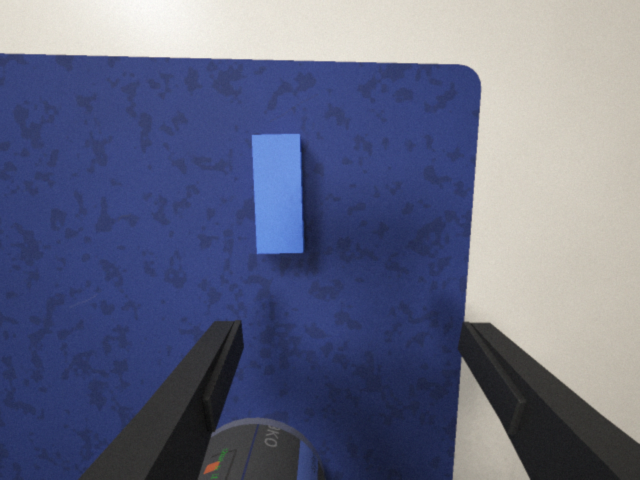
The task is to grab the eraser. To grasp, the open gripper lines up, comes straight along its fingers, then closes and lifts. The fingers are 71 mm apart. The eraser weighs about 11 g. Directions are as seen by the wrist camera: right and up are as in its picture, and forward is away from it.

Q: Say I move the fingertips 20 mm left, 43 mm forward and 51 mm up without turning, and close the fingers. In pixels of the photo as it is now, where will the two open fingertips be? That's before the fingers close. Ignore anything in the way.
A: (222, 195) and (374, 196)

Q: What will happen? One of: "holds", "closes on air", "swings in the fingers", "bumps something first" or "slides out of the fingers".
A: holds

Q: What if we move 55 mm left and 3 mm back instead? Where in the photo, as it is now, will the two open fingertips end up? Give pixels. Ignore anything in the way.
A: (67, 336) and (290, 337)

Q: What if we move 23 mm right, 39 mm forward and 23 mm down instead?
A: (314, 357) and (471, 358)

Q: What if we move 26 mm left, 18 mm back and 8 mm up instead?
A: (128, 325) and (391, 327)

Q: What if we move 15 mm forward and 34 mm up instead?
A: (252, 230) and (442, 231)

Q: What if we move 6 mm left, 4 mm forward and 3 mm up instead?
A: (229, 321) and (437, 323)

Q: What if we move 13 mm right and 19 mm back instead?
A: (274, 354) and (539, 355)

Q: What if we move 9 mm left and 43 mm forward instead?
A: (246, 305) and (398, 306)

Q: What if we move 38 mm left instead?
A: (128, 333) and (344, 334)
